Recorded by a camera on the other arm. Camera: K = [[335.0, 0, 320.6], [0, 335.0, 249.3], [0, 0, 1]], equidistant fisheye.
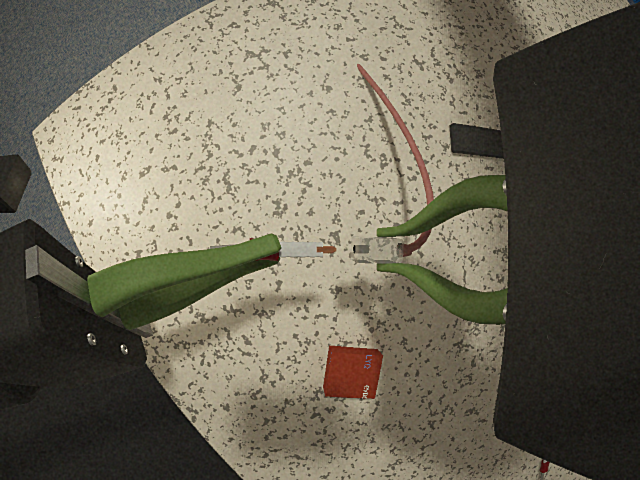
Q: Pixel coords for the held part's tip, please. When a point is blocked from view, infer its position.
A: [336, 249]

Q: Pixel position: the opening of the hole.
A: [354, 249]

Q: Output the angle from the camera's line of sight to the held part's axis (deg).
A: 75

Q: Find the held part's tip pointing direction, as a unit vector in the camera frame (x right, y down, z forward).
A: [0.98, 0.00, 0.22]

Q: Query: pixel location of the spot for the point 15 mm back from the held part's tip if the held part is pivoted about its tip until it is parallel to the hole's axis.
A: [305, 248]

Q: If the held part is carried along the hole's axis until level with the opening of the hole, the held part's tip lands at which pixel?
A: [353, 250]

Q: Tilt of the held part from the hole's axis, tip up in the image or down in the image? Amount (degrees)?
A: 1° up

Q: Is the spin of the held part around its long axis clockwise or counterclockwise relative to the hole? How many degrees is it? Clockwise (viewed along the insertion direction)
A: Can't tell exactly from this view: probably between 17° clockwise and 36° counterclockwise. A closer look or another angle would help.

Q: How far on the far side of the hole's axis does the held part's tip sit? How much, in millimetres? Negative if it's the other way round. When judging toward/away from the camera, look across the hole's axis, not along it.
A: 1.3
